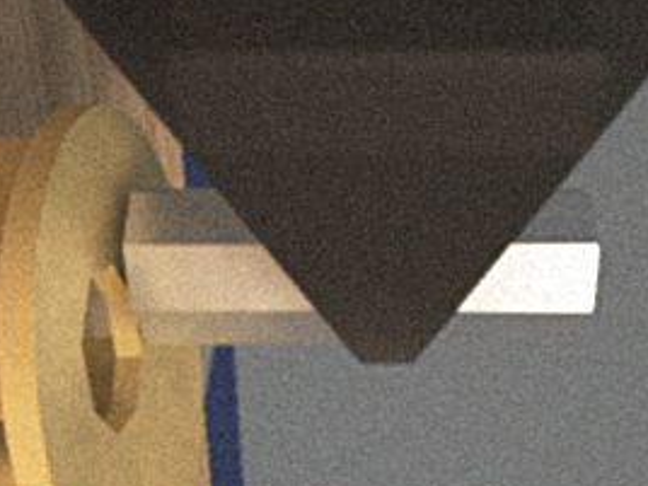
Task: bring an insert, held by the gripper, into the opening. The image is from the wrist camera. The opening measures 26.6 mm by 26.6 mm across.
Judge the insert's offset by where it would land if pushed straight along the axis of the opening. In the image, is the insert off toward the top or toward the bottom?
Top
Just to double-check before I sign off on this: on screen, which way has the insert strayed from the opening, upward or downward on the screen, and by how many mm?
Upward, 14.4 mm
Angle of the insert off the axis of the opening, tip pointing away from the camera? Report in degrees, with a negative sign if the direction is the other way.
-1
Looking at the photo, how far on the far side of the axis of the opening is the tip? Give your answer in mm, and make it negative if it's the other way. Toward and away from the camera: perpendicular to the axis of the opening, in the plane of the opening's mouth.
+12.2
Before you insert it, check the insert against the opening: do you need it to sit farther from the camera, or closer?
Closer
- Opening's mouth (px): (114, 350)
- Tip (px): (148, 266)
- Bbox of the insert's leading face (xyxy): [124, 189, 169, 342]
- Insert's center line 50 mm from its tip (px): (425, 266)
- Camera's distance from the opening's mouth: 14.4 cm
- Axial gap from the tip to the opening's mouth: 3.1 mm
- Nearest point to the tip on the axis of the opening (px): (132, 350)
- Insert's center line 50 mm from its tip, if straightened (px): (425, 264)
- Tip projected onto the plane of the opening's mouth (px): (132, 266)
